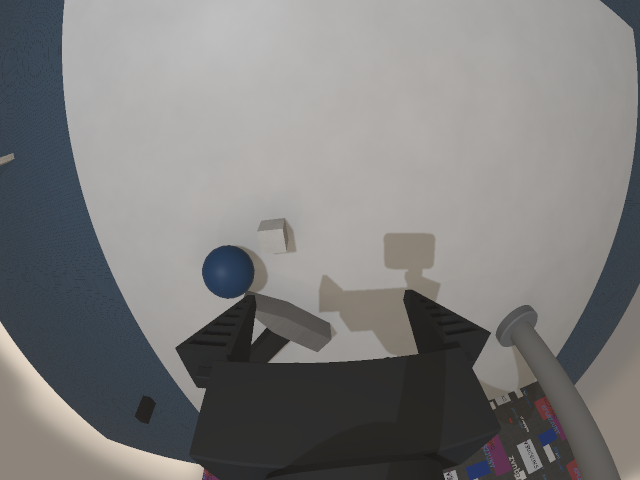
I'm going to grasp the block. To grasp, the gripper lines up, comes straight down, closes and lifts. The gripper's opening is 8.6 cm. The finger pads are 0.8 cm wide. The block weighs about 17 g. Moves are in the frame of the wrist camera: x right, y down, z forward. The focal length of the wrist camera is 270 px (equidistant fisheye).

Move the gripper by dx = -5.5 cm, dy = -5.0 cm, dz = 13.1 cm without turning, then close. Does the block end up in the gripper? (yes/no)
yes
